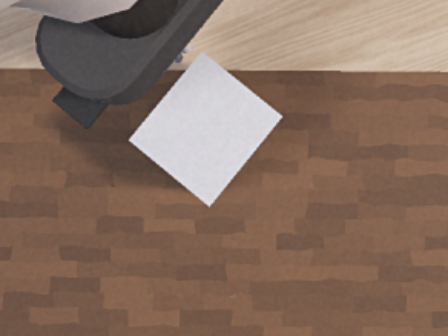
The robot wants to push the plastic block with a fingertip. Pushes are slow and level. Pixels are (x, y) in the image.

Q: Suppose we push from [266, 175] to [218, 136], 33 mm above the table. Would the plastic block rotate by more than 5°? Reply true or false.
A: false

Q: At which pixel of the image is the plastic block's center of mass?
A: [209, 129]

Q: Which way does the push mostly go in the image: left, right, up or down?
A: left
